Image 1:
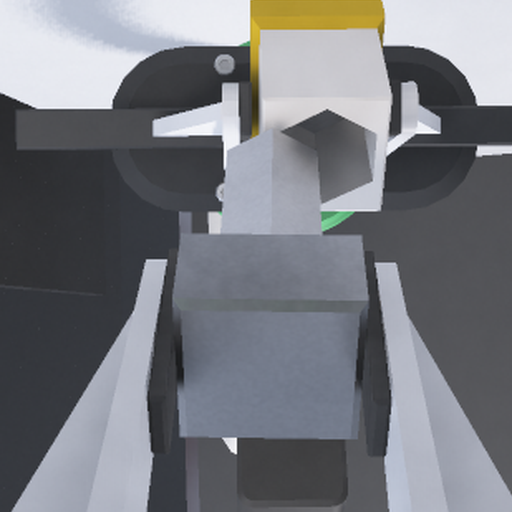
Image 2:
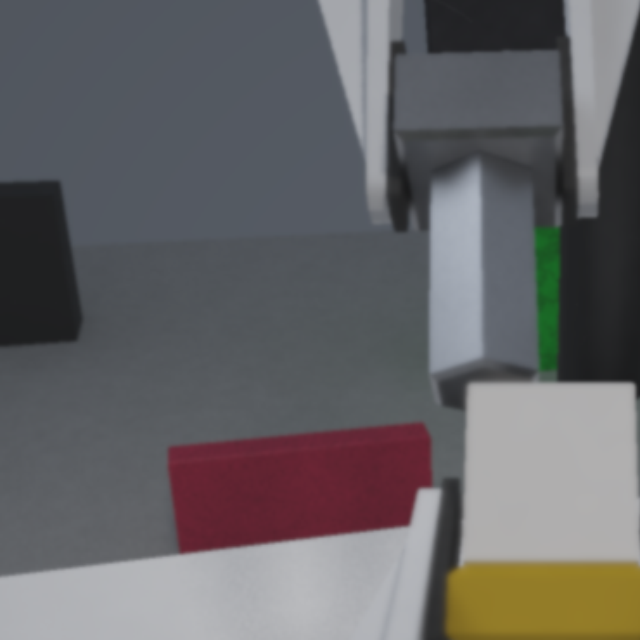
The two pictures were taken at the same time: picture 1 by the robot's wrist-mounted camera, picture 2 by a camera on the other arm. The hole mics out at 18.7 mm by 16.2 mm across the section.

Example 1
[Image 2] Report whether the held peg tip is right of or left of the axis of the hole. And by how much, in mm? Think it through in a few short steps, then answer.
Tip at (486, 392), hole at (551, 415)
Gap along the axis ≈ 3.2 mm
Pushed straight in, it lands at (485, 415)
Its miss has a component of 65.6 px left
Scale that way ≈ 7.73 px/mm
Offset = 65.6 / 7.73 = 8.5 mm
=> Left, 8.5 mm
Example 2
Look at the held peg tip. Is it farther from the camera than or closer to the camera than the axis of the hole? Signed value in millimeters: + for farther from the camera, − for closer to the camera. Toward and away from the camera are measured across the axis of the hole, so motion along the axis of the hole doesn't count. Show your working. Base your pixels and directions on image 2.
Image 2: tip at (486, 392), hole at (551, 415)
Image 1: tip at (272, 169), hole at (324, 158)
Let g be the gap along the axis, d the offset away from image 2's camera, and s the offset to the right in image 2
s ≈ -8.5 mm
In image 2 it looks 3.0 mm out along the axis: 0.93 g - 0.36 d - 0.01 s = 3.0
In image 1 it looks 0.8 mm out along the axis: 0.59 g - 0.81 d + 0.08 s = 0.8
Solving: g = 3.4 mm, d = 0.6 mm
=> 0.6
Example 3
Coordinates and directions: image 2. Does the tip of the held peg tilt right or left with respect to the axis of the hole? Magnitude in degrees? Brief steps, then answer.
Tip at (486, 392)
30 mm back along its center line: (483, 202)
If it were straight, that would be at (490, 192)
The difference has a component of 7.1 px left
At about 7.13 px/mm, that's 7.1 / 7.13 = 1.0 mm
Its tail end leans asin(1.0 / 30) = 2° that way, so its tip points right
=> Right, 2°
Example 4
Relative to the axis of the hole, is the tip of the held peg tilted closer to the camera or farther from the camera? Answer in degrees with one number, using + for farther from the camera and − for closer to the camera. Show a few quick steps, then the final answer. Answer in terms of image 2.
Tip at (486, 392)
30 mm back along its center line: (483, 202)
If it were straight, that would be at (490, 192)
The difference has a component of 9.5 px farther from the camera
At about 3.89 px/mm, that's 9.5 / 3.89 = 2.4 mm
Its tail end leans asin(2.4 / 30) = 5° that way, so its tip points closer to the camera
=> -5
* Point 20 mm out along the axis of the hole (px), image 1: (333, 238)
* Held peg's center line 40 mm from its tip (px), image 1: (269, 335)
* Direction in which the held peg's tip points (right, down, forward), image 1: [0.02, -0.57, 0.82]
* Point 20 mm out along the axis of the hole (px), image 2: (551, 276)
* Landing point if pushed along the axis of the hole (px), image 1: (271, 158)
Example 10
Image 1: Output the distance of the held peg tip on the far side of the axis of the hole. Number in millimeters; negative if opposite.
-0.9
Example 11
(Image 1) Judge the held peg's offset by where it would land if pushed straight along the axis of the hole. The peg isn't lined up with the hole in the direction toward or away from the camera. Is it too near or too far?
Too near
